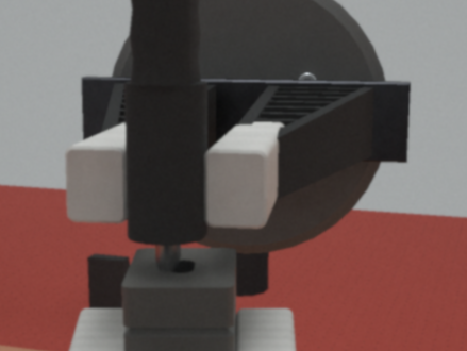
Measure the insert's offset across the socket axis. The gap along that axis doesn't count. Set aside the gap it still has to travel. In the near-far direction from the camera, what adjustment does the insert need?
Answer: Move it farther from the camera.

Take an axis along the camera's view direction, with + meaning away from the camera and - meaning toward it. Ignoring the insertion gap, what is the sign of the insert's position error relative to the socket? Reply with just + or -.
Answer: -

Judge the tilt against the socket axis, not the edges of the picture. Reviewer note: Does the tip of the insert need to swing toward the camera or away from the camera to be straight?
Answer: The tip needs to swing 2° away from the camera.

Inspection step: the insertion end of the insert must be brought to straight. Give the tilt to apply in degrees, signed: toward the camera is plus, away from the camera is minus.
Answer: -2°

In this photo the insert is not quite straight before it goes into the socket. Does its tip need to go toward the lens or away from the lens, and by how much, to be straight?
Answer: Away from the lens, 2°

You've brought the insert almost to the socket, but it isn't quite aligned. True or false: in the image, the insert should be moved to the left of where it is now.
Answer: False

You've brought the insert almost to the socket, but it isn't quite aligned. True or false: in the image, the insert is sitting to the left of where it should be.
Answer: True
